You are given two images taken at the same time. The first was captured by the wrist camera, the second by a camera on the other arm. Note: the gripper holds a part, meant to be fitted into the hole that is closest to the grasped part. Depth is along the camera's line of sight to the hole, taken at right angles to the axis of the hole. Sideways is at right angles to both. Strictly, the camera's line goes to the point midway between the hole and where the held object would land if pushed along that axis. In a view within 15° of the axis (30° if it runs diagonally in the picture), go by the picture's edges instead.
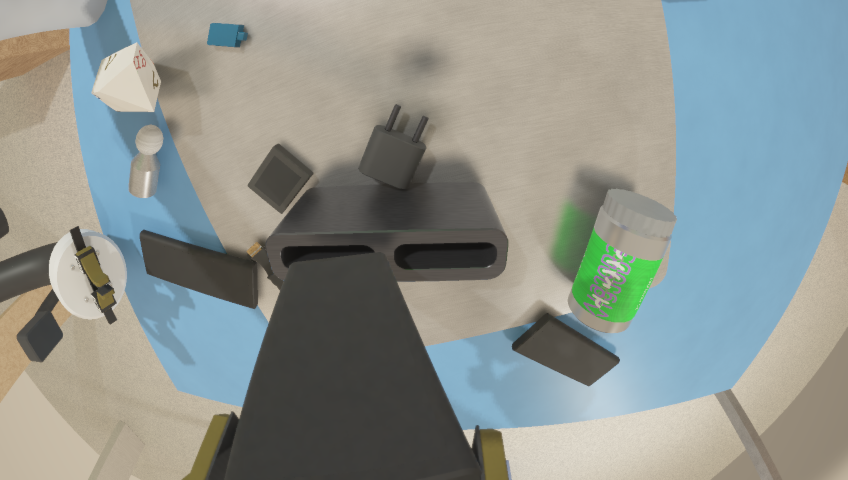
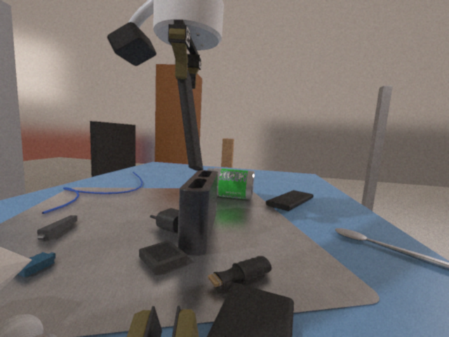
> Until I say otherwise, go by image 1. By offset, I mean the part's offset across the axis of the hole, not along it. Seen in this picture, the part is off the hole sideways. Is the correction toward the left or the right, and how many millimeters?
Toward the left, 7 mm
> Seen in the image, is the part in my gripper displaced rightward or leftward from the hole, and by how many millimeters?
Rightward, 7 mm
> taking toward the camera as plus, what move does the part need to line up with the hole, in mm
-9 mm
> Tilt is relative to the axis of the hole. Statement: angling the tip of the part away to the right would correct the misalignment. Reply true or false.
true
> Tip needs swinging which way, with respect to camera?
Toward the camera.
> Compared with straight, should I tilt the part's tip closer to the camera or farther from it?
Closer to the camera.
